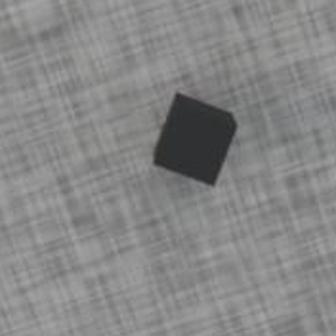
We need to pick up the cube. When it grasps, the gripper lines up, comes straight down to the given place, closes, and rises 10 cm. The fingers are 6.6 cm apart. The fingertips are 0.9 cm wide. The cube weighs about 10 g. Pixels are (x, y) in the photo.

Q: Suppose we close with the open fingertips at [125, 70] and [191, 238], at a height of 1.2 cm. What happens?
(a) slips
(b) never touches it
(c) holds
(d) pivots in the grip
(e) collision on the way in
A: a
